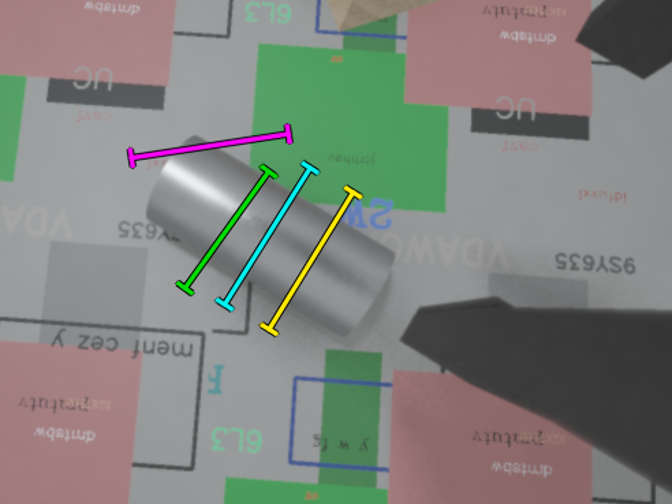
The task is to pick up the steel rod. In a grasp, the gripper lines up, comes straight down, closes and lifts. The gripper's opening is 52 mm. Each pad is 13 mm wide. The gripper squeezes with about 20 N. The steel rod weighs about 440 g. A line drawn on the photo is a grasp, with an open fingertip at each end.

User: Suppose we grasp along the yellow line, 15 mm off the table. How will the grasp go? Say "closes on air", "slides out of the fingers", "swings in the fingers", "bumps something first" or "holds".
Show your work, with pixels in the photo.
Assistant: Open fingertips: (269, 329) and (353, 192)
Way in: clear.
The fingers overlap it by 17 mm from their tips.
Width at the pads: 31 mm
Once gripped, the pads press on it head-on.
Weight: about 440 g
Center of mass: (269, 236), 16 mm horizontally from the middle of where it's gripped
The pads can hold that.
Answer: holds
